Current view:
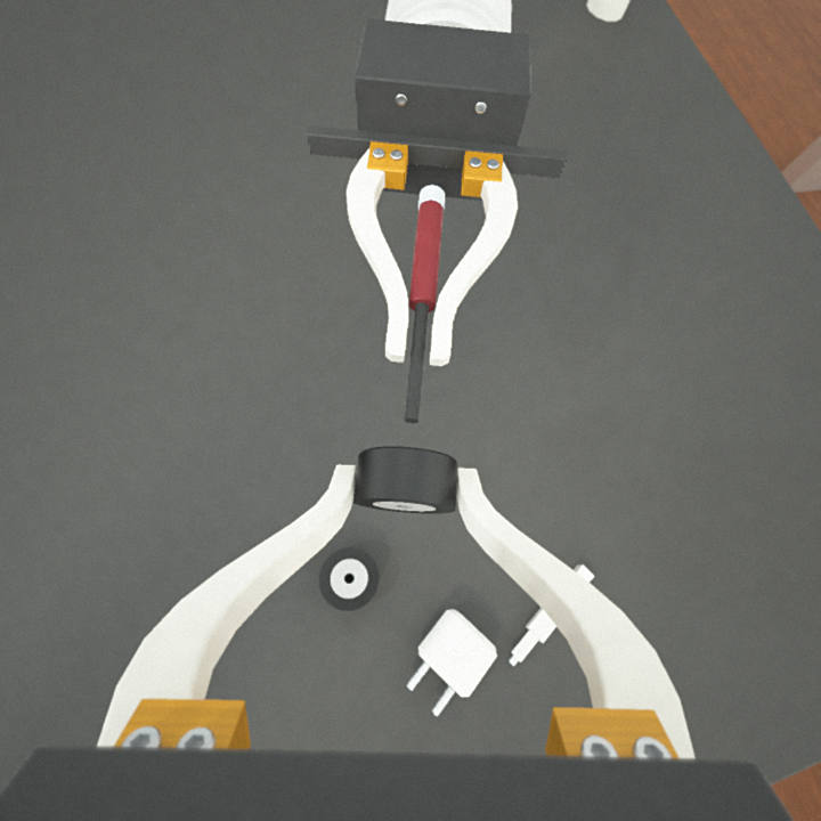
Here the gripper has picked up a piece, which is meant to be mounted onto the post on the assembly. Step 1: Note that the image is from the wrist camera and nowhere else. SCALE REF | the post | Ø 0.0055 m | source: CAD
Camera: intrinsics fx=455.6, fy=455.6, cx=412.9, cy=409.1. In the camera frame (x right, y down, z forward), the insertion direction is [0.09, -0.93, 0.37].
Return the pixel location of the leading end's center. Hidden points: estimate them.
(408, 458)
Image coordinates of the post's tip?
(411, 420)
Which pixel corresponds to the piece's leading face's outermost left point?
(358, 454)
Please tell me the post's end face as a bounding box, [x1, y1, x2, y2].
[404, 418, 418, 423]
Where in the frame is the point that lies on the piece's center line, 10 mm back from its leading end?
(405, 487)
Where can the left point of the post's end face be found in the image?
(403, 420)
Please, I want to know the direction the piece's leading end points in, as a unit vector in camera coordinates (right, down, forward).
[0.08, -0.94, 0.32]
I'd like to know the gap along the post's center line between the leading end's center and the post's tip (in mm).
15.1
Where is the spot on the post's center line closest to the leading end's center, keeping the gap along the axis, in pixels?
(407, 460)
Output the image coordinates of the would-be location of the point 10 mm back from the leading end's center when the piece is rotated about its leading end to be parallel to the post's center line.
(405, 487)
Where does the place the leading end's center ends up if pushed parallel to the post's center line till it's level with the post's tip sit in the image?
(412, 418)
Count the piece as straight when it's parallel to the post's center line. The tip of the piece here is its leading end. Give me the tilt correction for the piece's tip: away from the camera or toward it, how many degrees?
Away from the camera, 3°
